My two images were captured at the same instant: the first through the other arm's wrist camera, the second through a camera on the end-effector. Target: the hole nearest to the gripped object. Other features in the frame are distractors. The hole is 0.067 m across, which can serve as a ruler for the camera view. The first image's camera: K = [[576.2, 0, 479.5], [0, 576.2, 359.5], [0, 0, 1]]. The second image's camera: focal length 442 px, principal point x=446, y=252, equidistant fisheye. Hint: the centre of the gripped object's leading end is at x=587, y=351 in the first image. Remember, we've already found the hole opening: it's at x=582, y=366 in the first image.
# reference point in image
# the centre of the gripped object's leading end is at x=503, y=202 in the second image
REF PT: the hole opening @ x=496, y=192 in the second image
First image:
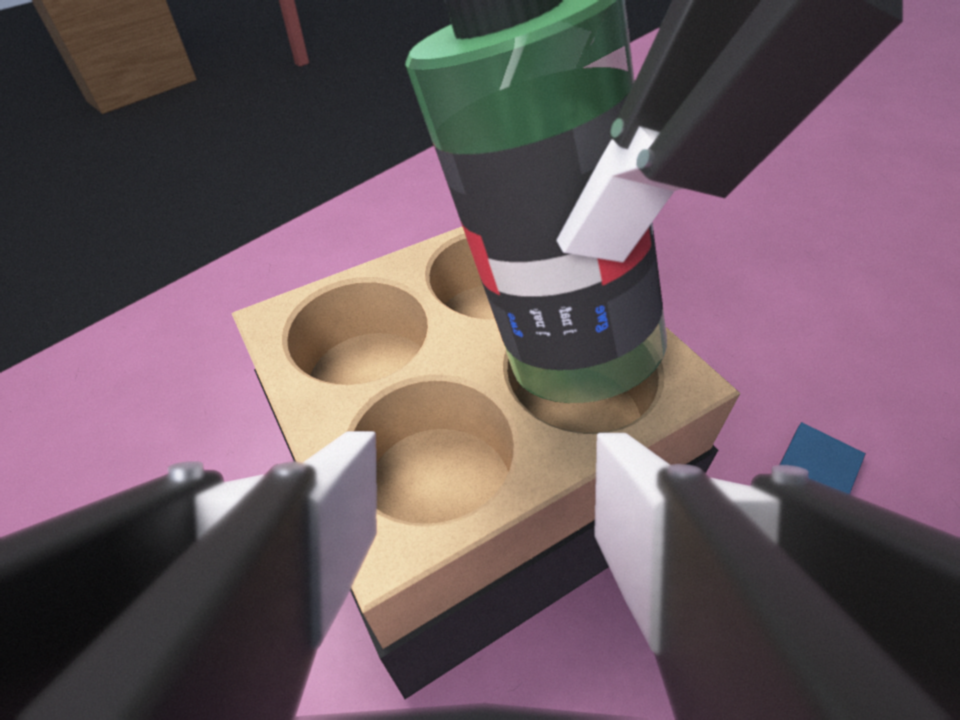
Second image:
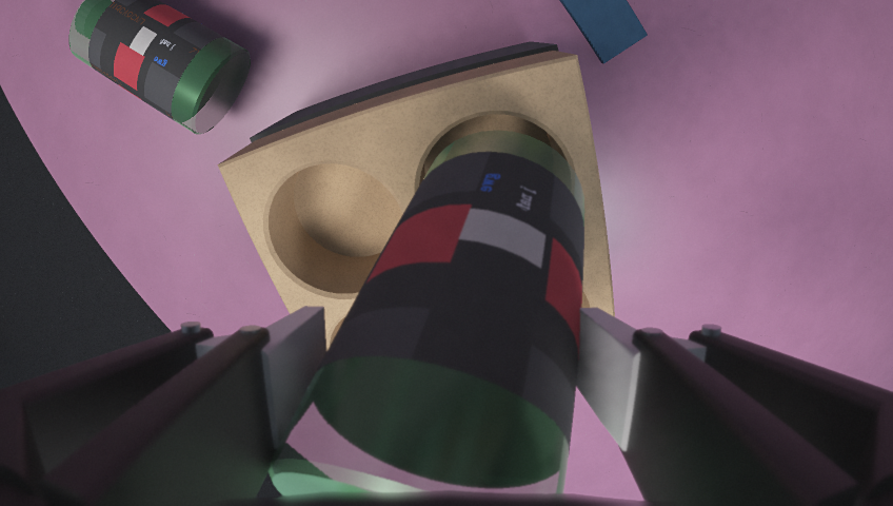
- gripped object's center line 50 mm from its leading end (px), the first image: x=563, y=250
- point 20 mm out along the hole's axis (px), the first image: x=588, y=336
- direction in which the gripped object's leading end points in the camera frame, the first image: [0.29, 0.74, 0.60]
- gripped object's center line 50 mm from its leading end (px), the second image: x=479, y=288
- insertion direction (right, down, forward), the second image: [0.01, -0.47, 0.88]
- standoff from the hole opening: 12.1 mm
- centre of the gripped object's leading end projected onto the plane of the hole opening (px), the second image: x=500, y=191
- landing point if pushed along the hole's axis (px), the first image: x=584, y=369

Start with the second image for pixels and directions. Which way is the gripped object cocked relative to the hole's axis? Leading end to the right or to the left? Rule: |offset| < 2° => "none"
right

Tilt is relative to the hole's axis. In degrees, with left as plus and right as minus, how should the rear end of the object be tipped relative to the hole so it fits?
-17.2°

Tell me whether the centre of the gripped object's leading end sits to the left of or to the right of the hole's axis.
right

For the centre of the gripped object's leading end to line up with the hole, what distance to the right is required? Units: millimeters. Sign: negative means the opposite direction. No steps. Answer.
-1.7

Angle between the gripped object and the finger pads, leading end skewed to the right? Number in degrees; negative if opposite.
14.0

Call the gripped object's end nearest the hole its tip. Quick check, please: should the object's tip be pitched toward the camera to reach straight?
No

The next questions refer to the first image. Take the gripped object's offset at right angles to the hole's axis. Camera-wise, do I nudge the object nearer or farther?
farther
